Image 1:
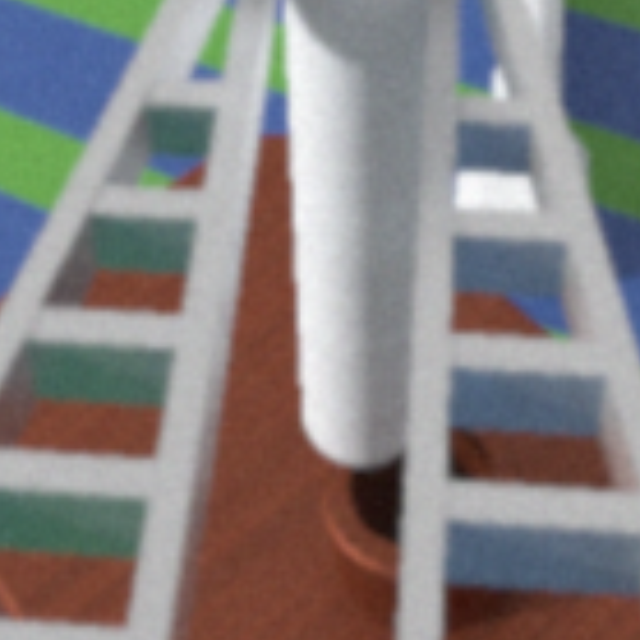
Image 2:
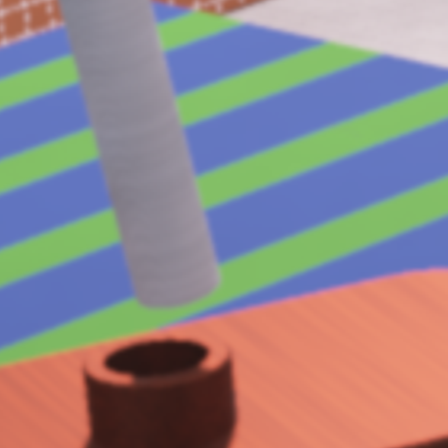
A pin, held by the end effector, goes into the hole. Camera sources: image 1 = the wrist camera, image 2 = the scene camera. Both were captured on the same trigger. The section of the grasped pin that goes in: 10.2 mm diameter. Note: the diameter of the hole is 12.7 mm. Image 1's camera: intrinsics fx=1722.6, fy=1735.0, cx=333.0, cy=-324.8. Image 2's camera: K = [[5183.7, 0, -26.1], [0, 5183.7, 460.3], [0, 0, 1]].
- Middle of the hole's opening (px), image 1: (420, 479)
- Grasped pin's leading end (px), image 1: (362, 409)
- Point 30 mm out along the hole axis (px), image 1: (376, 239)
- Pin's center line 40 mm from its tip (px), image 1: (359, 98)
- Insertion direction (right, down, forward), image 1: [0.14, 0.86, 0.50]
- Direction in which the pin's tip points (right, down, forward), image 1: [0.02, 0.81, 0.59]
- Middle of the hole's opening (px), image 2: (156, 357)
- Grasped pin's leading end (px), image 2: (178, 288)
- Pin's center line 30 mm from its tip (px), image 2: (118, 56)
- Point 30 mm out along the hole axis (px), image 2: (129, 113)
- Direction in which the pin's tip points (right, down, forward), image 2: [0.24, 0.87, 0.43]
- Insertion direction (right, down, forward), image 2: [0.12, 0.93, 0.36]
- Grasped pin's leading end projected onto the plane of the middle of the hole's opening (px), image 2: (184, 345)
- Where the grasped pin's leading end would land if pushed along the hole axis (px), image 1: (373, 460)

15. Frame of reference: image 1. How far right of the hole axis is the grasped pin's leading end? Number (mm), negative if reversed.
-3.8

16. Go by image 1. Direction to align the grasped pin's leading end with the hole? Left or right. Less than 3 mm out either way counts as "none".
Right

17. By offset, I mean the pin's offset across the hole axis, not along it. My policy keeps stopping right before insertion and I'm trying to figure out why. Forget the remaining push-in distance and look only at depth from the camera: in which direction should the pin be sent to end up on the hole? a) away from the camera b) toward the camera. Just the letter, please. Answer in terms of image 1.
b

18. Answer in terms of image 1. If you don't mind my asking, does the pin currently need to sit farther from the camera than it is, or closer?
closer

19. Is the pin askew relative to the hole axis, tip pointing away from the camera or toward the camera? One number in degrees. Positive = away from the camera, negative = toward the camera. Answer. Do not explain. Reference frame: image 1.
7

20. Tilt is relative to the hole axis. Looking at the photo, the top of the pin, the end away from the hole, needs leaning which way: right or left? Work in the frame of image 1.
left
